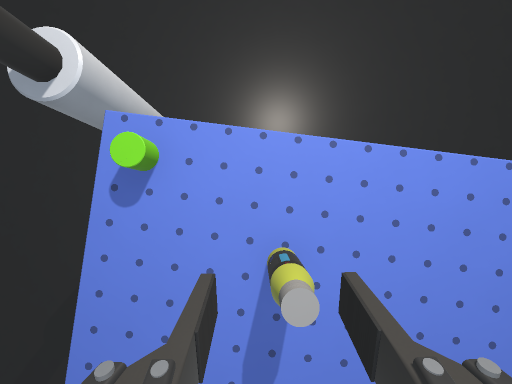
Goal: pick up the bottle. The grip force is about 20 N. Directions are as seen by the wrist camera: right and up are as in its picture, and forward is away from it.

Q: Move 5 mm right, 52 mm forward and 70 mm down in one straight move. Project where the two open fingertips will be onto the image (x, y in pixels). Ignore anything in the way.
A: [236, 357] and [320, 356]

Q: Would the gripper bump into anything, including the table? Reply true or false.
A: false

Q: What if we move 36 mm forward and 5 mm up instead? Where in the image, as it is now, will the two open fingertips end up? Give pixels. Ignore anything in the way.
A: [226, 261] and [319, 260]

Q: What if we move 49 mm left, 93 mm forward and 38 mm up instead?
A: [180, 205] and [248, 205]

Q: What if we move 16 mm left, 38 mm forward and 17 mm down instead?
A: [203, 293] and [295, 292]

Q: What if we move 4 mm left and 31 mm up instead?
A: [208, 231] and [331, 230]
